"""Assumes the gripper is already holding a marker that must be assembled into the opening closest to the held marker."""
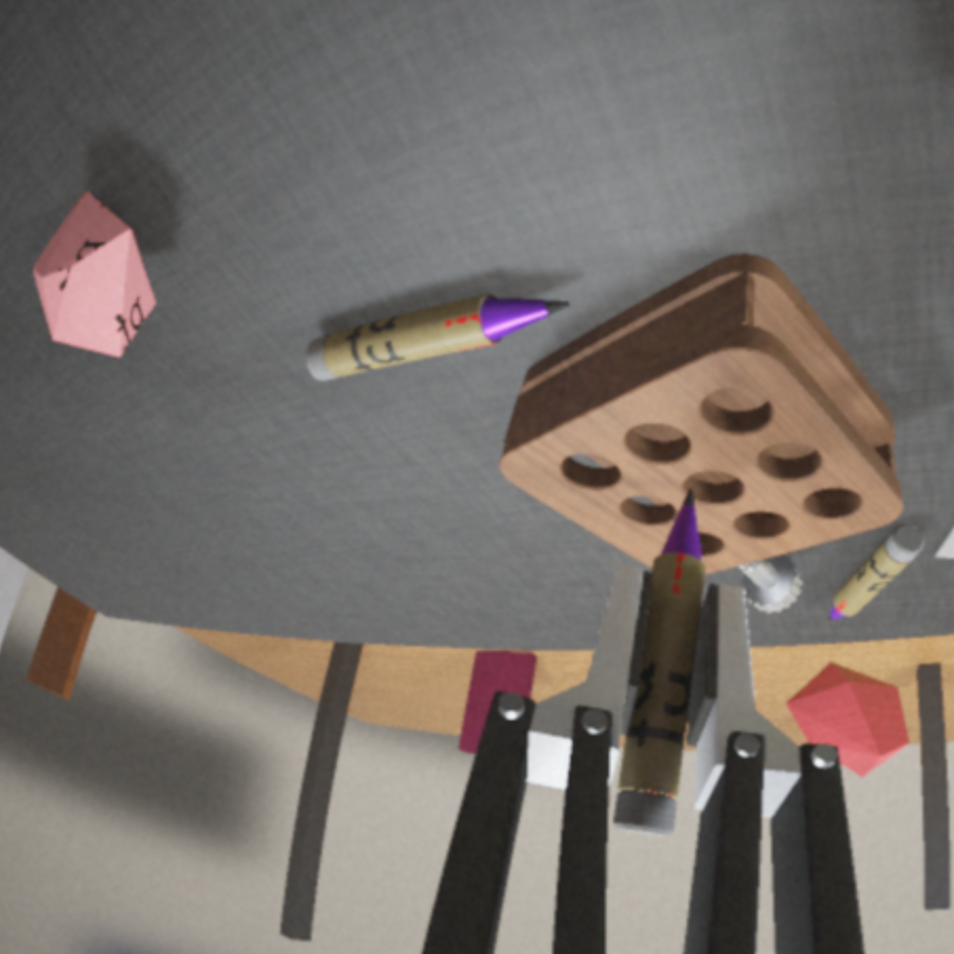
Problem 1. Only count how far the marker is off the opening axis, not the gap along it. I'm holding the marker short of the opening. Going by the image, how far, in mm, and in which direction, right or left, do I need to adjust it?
6 mm, right
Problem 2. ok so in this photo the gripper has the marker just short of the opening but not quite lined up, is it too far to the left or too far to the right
too far to the left
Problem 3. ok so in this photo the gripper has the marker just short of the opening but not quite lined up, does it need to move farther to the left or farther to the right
farther to the right
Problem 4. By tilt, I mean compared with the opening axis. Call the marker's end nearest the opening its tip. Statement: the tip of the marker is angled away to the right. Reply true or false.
true
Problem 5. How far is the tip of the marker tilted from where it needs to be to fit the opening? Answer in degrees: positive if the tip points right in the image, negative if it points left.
+3°
